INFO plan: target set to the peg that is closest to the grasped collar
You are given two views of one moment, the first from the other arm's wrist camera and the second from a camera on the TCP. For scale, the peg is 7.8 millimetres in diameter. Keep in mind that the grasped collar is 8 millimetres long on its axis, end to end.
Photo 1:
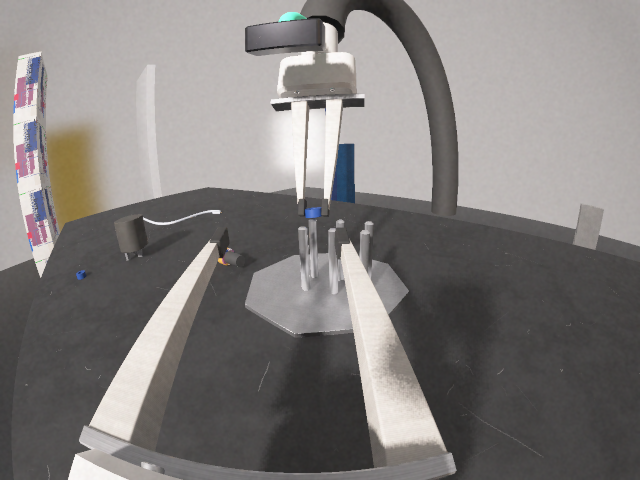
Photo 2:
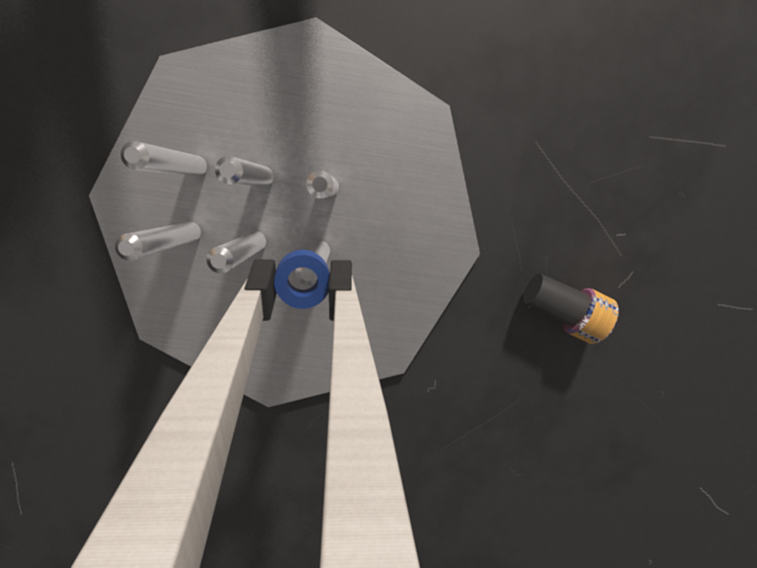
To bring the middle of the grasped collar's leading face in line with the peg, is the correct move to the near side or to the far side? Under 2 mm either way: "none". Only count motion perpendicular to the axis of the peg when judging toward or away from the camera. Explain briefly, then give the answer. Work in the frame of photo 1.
Leading end at x=314, y=216, peg at x=312, y=218
Gap along the axis ≈ 2.0 mm
Pushed straight on, it lands at x=314, y=218
Its miss has a component of 0.0 px to the near side
Scale that way ≈ 0.28 px/mm
Offset = 0.0 / 0.28 = 0.0 mm
Answer: none
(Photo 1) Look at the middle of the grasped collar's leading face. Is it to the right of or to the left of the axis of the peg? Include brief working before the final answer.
Leading end at x=314, y=216, peg at x=312, y=218
Gap along the axis ≈ 2.0 mm
Pushed straight on, it lands at x=314, y=218
Its miss has a component of 1.5 px right
Scale that way ≈ 1.1 px/mm
Offset = 1.5 / 1.1 = 1.4 mm
Answer: Right
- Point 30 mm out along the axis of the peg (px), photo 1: x=311, y=186
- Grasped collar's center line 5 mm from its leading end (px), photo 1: x=313, y=211
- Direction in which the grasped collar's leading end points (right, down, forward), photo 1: [0.11, 0.97, 0.24]
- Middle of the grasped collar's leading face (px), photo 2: x=302, y=275
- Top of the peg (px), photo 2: x=308, y=273
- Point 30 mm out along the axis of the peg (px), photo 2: x=297, y=294
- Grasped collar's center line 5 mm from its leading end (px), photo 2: x=302, y=280
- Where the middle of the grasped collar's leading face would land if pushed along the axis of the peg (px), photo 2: x=303, y=274
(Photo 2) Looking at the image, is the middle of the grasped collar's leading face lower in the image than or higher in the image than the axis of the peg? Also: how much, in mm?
Lower, 0.2 mm
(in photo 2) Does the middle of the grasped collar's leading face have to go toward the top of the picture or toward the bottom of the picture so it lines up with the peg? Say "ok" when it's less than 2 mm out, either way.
ok
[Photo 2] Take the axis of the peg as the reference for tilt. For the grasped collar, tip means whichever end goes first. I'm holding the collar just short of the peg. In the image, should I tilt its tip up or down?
Down
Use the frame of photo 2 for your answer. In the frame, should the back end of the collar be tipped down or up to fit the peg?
up
